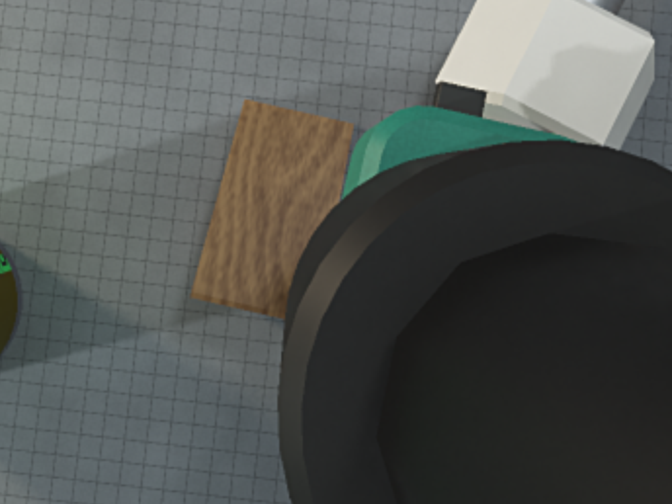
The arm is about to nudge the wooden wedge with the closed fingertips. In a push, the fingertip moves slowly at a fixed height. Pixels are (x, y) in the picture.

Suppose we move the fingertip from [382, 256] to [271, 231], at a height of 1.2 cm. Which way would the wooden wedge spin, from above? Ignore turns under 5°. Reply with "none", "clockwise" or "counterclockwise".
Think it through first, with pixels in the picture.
In the picture, it goes mostly left.
The center of mass is at [271, 231].
The push's line passes through the center of mass.
Pushing left, through the center of mass, slides it with almost no turn.
Answer: none
